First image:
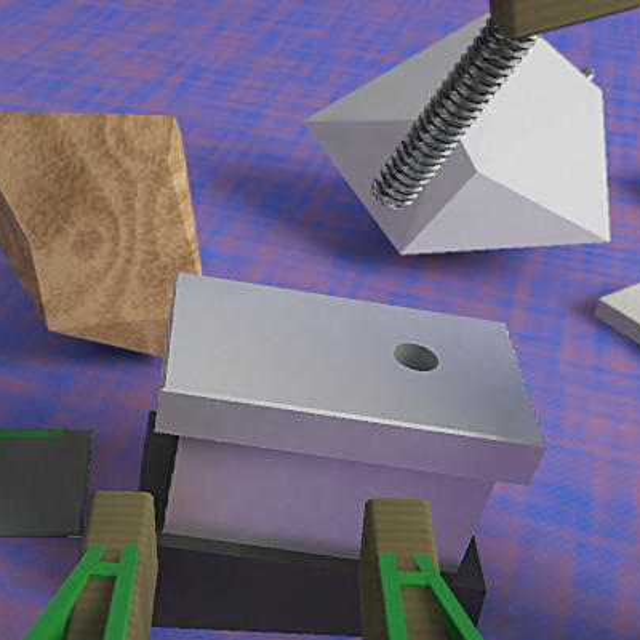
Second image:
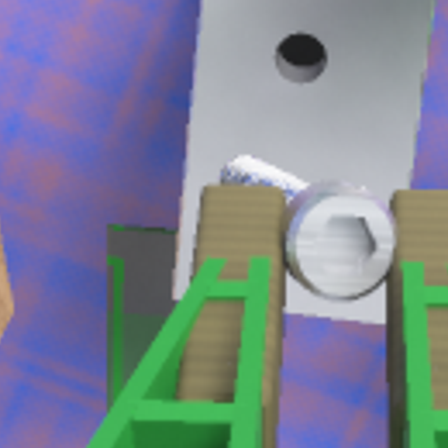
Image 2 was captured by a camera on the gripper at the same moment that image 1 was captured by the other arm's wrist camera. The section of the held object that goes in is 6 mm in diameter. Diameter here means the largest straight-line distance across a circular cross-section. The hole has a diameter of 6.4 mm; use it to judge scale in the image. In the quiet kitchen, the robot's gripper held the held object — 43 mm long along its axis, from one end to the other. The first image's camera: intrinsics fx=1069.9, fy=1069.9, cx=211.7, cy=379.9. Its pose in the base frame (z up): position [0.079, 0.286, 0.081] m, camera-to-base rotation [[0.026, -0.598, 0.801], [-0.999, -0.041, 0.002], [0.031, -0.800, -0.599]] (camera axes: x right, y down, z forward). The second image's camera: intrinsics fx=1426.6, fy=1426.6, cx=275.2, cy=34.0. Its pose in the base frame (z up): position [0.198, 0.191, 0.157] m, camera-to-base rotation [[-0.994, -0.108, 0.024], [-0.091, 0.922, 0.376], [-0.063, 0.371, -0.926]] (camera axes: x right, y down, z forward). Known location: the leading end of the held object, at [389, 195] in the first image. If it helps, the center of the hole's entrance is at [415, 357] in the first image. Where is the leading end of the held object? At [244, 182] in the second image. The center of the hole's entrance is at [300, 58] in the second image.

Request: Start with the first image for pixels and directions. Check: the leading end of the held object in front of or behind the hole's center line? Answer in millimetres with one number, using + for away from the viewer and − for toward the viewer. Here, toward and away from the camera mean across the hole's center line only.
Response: 2.1

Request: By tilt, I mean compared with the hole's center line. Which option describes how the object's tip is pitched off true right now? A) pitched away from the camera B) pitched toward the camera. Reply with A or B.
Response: A

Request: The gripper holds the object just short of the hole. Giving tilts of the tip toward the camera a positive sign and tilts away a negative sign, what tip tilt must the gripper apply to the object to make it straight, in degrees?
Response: +10°
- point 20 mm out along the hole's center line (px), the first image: [459, 229]
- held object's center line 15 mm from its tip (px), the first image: [455, 106]
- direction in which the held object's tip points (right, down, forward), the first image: [-0.39, 0.56, 0.73]
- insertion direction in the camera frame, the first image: [-0.16, 0.79, 0.59]
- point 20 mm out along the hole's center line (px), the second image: [294, 108]
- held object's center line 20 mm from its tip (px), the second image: [284, 207]
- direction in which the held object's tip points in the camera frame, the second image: [-0.21, -0.02, 0.98]
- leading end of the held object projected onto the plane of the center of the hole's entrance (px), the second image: [256, 122]
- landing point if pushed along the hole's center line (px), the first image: [350, 328]
